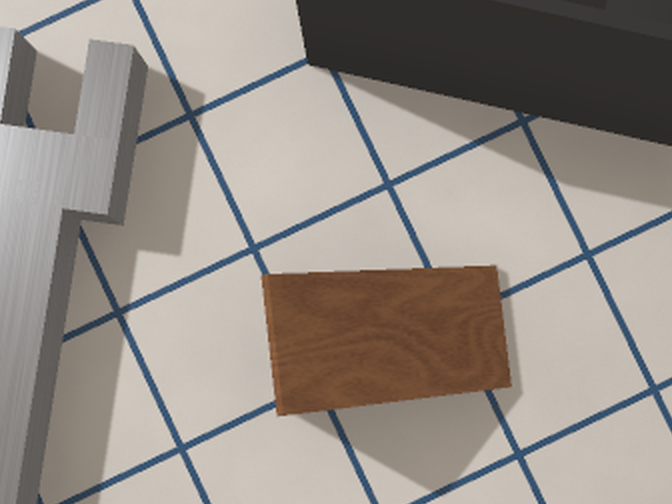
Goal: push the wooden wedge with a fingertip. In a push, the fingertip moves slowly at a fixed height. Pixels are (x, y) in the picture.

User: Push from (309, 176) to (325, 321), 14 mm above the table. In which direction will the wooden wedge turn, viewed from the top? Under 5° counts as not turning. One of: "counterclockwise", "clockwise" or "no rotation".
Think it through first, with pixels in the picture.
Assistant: In the picture, it goes mostly down.
The center of mass is at (362, 340).
The push's line passes left of the center of mass.
Pushing down, left of the center of mass, turns it counterclockwise.
Answer: counterclockwise
